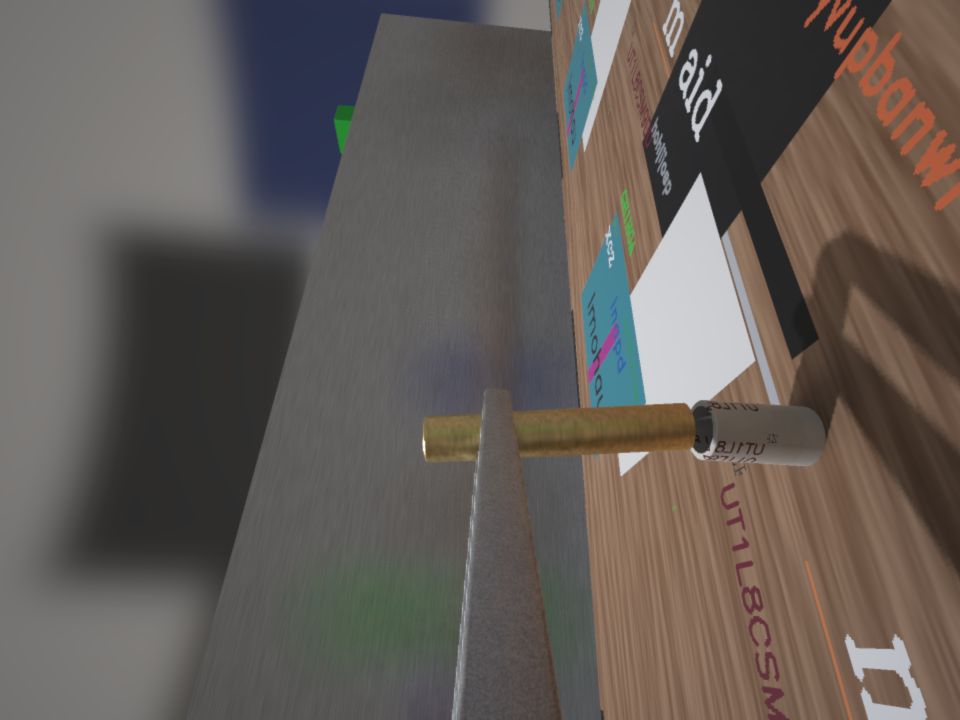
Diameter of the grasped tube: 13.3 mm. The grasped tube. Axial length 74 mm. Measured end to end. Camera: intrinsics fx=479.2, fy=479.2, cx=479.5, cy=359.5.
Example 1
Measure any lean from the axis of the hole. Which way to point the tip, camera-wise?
Away from the camera.

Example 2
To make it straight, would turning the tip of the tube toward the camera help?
No

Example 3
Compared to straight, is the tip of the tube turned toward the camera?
Yes

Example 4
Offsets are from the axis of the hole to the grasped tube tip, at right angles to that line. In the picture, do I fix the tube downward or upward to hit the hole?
Fix it downward in the picture.

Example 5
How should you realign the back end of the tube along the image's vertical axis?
Tilt it up

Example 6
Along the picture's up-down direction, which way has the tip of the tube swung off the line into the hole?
Upward
